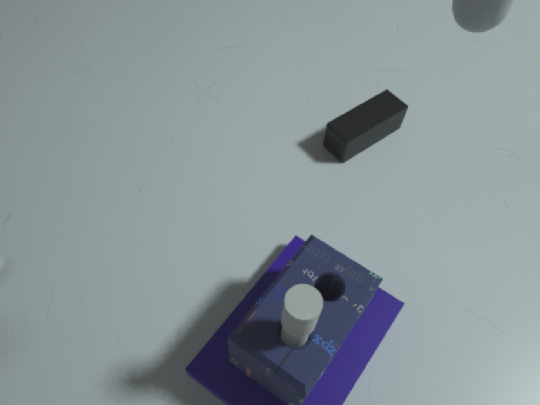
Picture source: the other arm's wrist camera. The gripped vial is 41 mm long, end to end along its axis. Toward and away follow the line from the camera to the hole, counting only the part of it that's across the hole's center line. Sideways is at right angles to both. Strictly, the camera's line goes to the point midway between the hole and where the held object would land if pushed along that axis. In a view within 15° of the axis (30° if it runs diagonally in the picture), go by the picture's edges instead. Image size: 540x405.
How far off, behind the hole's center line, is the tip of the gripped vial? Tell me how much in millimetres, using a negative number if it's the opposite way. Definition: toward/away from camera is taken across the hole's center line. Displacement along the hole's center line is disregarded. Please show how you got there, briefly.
Tip at (474, 25), hole at (328, 286)
Gap along the axis ≈ 88.5 mm
Pushed straight in, it lands at (355, 277)
Its miss has a component of 18.9 px away from the viewer
Scale that way ≈ 2.73 px/mm
Offset = 18.9 / 2.73 = 6.9 mm
Answer: 6.9
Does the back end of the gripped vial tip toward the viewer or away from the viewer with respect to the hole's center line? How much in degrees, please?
toward, 7°
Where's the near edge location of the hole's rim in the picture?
(322, 298)
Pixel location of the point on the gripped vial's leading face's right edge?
(487, 28)
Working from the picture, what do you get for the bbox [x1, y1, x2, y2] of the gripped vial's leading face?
[461, 17, 487, 34]
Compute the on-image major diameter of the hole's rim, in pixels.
31 px
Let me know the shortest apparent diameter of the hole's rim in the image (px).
27 px
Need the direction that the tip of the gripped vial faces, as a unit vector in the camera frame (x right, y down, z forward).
[0.13, 0.44, 0.89]
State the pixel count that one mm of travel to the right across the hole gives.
3.1
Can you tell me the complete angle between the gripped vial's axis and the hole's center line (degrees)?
11°
